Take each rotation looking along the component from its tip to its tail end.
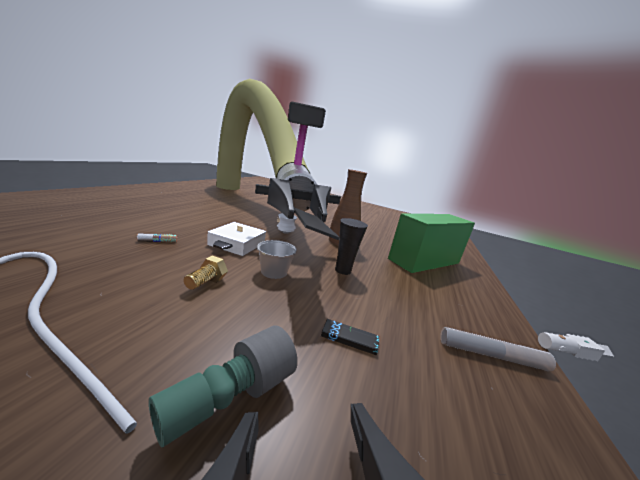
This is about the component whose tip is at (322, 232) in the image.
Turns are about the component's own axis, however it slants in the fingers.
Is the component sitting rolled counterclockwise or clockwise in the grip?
clockwise
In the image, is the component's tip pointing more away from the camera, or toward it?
toward
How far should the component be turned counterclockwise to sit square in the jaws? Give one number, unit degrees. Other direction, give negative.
+14.8
